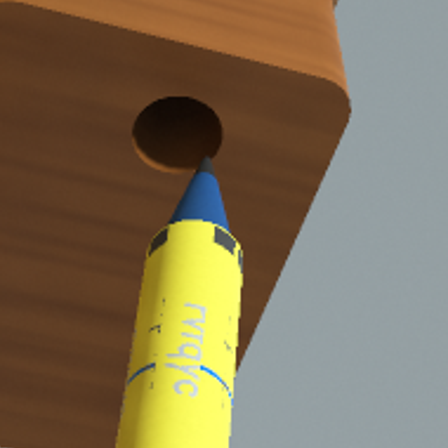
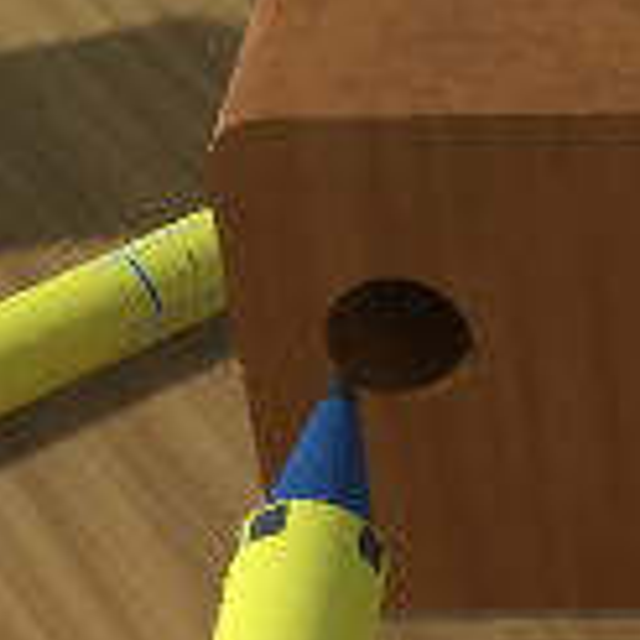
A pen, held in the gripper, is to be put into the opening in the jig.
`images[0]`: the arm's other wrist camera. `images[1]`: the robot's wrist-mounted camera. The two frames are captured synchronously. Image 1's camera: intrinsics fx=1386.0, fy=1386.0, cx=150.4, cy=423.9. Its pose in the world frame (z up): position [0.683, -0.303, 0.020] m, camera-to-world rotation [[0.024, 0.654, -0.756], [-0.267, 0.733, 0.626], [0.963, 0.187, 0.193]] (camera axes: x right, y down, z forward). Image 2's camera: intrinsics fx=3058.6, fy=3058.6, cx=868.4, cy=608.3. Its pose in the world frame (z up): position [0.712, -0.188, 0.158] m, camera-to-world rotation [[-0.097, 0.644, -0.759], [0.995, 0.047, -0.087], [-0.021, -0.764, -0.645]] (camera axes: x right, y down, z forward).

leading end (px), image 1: (206, 160)
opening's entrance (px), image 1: (177, 135)
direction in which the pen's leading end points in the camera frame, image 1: [0.10, -0.69, 0.71]
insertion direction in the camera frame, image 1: [0.00, -0.72, 0.70]
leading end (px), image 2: (346, 370)
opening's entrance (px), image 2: (398, 339)
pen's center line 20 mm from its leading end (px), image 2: (303, 600)
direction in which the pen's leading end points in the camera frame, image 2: [0.01, -0.72, 0.70]
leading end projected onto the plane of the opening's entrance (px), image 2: (360, 310)
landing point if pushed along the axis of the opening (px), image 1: (204, 123)

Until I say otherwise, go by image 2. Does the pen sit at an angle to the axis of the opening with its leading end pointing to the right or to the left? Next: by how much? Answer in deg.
left, 1 degree

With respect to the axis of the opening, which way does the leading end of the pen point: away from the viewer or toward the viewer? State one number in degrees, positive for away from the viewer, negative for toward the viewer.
-6

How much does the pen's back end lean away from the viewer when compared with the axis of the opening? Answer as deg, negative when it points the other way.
6

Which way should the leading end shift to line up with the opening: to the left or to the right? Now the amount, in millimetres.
right, 2.7 mm

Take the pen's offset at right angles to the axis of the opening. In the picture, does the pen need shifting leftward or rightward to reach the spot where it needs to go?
It needs shifting rightward.

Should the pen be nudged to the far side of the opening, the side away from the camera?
Yes

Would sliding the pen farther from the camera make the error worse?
No
